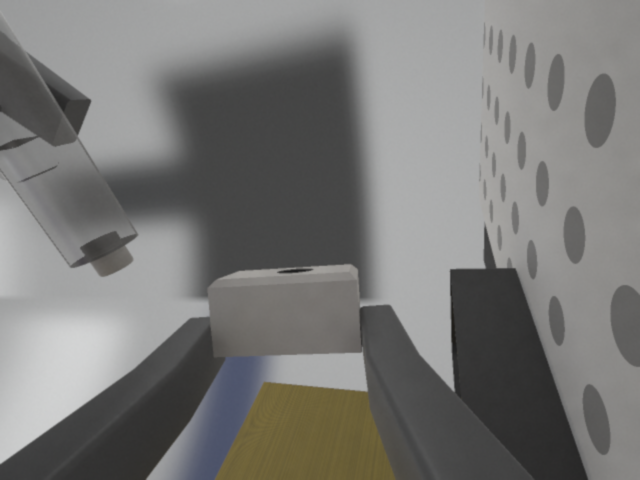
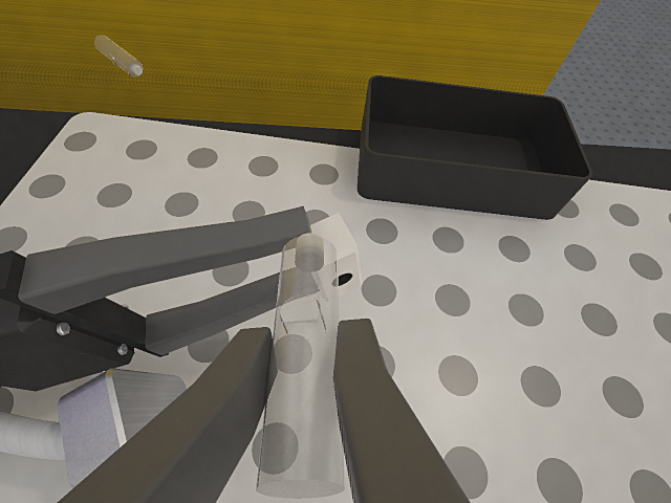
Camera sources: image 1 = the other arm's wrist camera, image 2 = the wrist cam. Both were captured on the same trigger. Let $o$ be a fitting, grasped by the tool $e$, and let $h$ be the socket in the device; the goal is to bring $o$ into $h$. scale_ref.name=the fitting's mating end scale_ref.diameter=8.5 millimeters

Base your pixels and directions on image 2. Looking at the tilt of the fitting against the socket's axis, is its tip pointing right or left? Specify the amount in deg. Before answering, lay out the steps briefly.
Tip at [310, 242]
50 mm back along its center line: [303, 408]
If it were straight, that would be at [388, 399]
The difference has a component of 74.0 px left
At about 4.43 px/mm, that's 74.0 / 4.43 = 16.7 mm
Its tail end leans asin(16.7 / 50) = 20° that way, so its tip points right
Final answer: 20° right

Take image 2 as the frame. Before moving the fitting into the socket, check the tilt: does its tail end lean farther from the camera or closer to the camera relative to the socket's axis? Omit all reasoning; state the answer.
closer

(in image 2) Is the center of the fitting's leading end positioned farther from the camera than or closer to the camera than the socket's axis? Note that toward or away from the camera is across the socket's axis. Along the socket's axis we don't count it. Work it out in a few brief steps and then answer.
Image 2: tip at [310, 242], socket at [342, 279]
Image 1: tip at [117, 267], socket at [295, 270]
Let g be the gap along the axis, d the offset away from image 2's camera, and s the offset to the right in image 2
s ≈ -4.1 mm
In image 2 it looks -14.6 mm out along the axis: 0.91 g + 0.42 d + 0.01 s = -14.6
In image 1 it looks -44.4 mm across the axis (right is positive): 0.99 d + 0.11 s = -44.4
Solving: g = 4.5 mm, d = -44.4 mm
Final answer: closer
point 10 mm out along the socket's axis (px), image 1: [292, 232]
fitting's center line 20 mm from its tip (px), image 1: [68, 195]
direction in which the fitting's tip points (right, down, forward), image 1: [0.35, 0.86, 0.36]
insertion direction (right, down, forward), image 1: [0.07, 1.00, 0.04]
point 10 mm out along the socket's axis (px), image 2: [352, 299]
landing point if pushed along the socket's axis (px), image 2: [305, 232]
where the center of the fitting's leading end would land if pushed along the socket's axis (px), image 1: [119, 284]

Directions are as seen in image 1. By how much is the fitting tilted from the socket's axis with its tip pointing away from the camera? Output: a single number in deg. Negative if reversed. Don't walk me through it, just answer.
14

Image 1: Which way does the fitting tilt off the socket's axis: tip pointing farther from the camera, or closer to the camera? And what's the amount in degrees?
14° farther

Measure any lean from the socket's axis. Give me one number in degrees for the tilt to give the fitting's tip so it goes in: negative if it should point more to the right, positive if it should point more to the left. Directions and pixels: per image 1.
+22°

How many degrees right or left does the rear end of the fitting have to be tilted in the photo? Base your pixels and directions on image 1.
22° right.
